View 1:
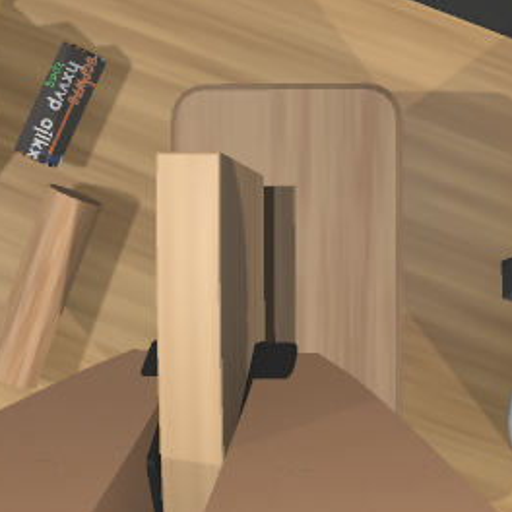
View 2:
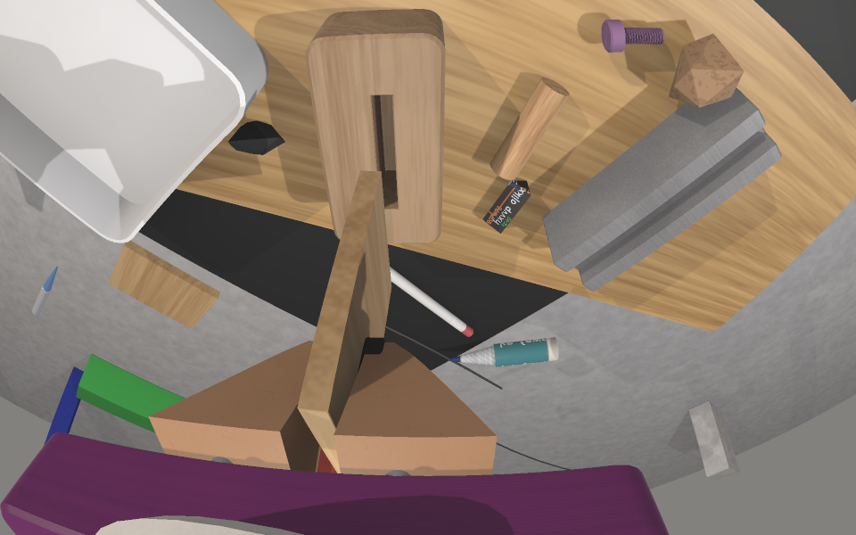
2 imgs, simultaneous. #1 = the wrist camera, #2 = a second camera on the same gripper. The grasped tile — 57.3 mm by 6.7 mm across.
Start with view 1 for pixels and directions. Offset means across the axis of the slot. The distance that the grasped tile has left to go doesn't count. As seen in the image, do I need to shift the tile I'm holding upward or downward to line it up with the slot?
downward
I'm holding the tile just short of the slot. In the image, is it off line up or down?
up
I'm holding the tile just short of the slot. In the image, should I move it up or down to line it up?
down
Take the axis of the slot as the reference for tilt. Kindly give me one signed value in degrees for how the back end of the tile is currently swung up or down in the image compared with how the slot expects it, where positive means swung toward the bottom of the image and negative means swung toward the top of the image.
-2°
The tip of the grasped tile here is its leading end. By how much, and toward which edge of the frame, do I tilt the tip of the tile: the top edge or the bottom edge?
2° toward the top edge
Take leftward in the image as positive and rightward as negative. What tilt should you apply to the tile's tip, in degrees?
-4°
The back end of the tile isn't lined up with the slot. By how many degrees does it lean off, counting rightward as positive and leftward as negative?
+4°
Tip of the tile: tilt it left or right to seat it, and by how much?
Right by 4°
